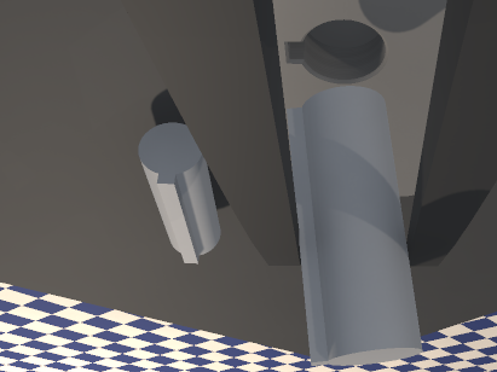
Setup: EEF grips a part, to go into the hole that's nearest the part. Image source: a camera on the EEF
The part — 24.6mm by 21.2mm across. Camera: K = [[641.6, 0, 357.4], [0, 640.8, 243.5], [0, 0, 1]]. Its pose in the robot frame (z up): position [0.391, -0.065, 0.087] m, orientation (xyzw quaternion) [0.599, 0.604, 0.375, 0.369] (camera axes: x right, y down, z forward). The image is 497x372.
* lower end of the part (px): (343,109)
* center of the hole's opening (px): (343,53)
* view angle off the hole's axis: 47°
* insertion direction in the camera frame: [0.00, -0.89, 0.45]
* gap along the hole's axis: 18 mm
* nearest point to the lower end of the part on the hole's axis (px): (343,109)
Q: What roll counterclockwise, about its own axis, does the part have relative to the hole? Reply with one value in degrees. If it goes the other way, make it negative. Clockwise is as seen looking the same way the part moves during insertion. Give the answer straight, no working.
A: 0
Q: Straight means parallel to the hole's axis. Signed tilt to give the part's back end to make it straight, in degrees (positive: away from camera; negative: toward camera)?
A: -8°
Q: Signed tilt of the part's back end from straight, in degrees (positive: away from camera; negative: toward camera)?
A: +8°
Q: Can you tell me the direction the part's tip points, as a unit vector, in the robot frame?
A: [-0.14, -0.12, -0.98]
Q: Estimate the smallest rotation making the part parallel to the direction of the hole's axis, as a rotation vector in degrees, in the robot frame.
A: [7, -8, 0]
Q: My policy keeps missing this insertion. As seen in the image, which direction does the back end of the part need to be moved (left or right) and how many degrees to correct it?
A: Left, 7 degrees
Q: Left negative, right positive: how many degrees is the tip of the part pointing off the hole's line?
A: -7°
